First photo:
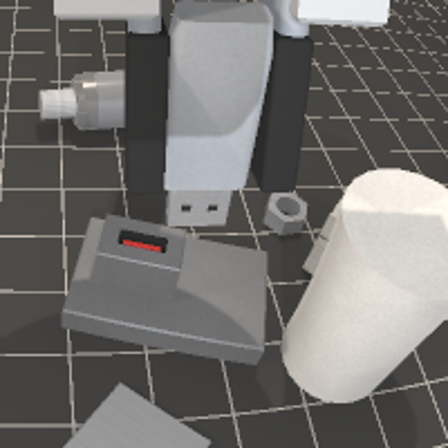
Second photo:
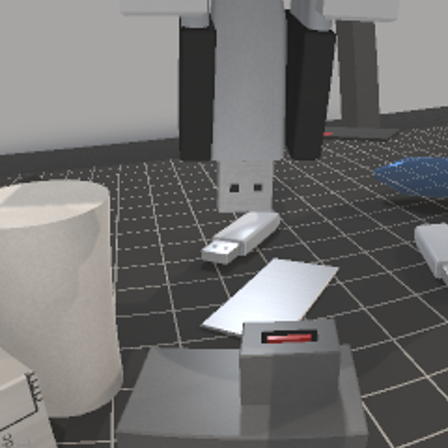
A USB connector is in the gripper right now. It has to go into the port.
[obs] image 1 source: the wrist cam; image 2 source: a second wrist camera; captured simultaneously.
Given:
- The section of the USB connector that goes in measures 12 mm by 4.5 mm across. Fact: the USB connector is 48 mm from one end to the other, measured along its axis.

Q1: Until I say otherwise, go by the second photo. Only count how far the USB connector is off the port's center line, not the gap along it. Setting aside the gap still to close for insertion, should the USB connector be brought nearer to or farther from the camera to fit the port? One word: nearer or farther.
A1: nearer
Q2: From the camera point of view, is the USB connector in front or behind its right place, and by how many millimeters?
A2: Behind, 13.4 mm
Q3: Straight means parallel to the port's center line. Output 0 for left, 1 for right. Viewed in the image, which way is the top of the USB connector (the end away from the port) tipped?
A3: 1
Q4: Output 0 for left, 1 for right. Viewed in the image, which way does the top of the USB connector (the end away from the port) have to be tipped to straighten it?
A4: 0
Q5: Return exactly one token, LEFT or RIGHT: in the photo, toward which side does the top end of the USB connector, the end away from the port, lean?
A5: RIGHT
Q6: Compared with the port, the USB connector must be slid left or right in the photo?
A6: Right
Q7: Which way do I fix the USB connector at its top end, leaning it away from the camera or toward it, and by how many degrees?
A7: Toward the camera, 2°
